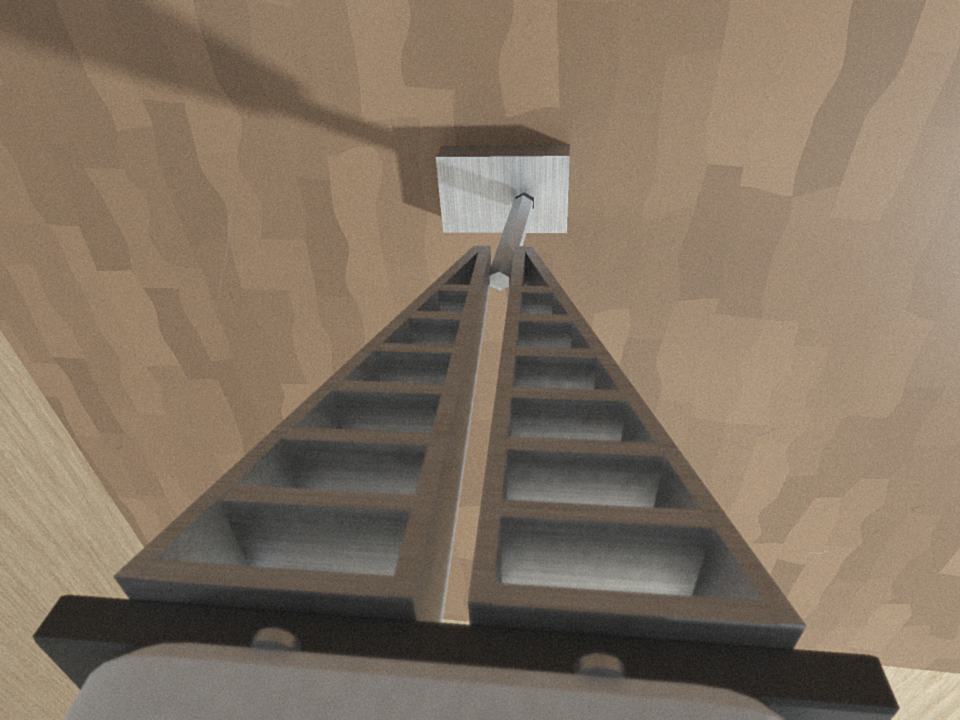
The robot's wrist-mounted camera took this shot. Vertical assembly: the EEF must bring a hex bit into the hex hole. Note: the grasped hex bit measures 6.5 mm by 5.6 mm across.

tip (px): [523, 205]
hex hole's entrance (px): [524, 203]
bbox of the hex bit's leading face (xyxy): [513, 195, 532, 214]
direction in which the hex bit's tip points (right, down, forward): [0.20, -0.66, 0.72]
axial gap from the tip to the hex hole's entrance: 2.9 mm
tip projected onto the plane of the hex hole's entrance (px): [524, 201]
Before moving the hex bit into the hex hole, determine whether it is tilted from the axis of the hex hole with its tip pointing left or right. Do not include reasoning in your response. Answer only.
right
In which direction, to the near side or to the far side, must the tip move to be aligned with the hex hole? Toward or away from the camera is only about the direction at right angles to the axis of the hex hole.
far side
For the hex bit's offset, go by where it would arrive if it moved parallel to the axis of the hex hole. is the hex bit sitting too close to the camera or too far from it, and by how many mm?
too close to the camera, 0.6 mm
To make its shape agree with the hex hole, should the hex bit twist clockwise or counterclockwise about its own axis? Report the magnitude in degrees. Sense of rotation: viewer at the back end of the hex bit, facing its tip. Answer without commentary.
counterclockwise, 1°
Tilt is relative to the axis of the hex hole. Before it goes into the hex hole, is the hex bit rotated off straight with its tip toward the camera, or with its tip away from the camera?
It's rotated with its tip toward the camera.
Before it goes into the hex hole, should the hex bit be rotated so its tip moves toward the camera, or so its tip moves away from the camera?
It should be rotated so its tip moves away from the camera.
